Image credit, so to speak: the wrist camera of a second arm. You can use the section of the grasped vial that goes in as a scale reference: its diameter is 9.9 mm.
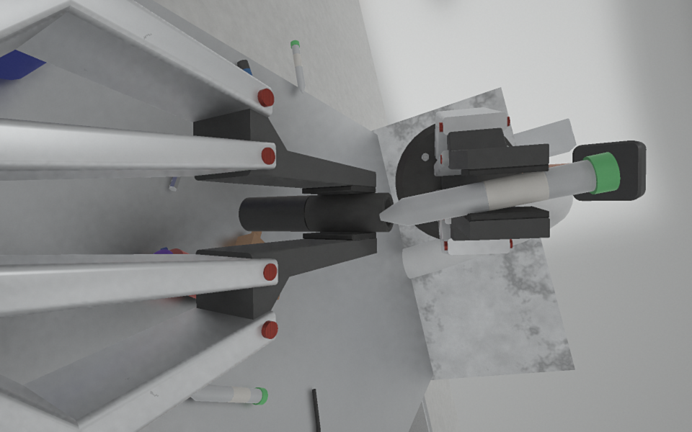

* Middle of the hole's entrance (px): (389,212)
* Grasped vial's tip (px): (380,217)
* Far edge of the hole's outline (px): (393,212)
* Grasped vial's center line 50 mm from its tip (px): (531,187)
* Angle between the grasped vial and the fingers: 94 degrees
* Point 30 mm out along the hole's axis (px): (469,211)
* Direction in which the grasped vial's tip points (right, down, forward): [-0.95, 0.19, 0.25]
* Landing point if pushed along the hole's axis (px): (377,217)
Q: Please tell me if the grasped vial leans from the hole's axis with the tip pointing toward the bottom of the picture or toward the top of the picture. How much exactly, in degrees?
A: Down, 11 degrees
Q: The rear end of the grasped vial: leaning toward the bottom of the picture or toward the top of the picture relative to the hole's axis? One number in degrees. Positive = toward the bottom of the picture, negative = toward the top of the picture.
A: -11
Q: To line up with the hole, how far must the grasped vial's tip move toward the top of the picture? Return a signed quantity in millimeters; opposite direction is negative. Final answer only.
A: 1.7
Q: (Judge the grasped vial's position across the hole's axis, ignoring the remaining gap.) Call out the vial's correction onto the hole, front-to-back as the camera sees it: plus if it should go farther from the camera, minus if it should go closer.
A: +14.8 mm
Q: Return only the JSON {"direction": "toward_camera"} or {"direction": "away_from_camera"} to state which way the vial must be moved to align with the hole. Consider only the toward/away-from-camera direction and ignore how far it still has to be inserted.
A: {"direction": "away_from_camera"}
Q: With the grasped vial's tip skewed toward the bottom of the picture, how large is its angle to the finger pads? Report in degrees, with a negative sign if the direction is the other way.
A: 9
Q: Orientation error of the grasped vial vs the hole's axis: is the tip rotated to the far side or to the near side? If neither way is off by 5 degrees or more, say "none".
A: Near side
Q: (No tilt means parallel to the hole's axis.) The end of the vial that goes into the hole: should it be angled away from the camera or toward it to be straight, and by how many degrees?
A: Away from the camera, 8°
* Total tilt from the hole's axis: 13 degrees
